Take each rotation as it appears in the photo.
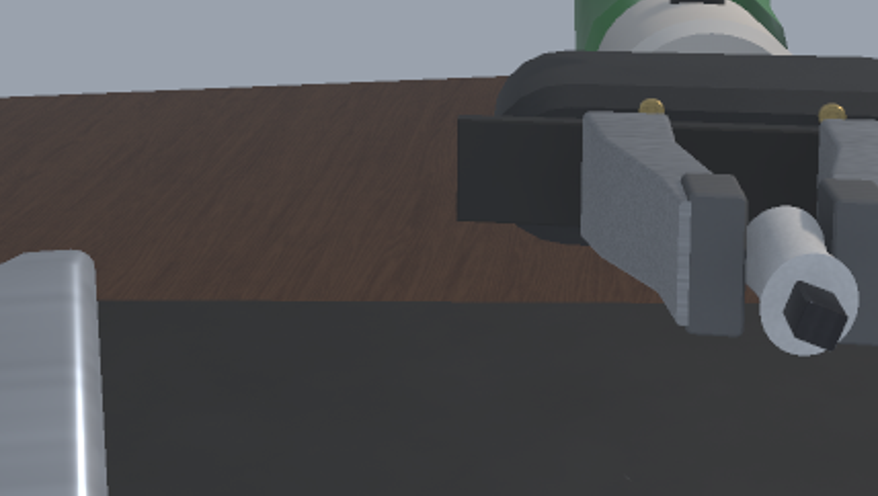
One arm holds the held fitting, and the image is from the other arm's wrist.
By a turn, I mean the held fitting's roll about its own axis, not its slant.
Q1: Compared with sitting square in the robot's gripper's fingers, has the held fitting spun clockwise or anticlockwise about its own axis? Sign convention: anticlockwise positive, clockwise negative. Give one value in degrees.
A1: -19.2
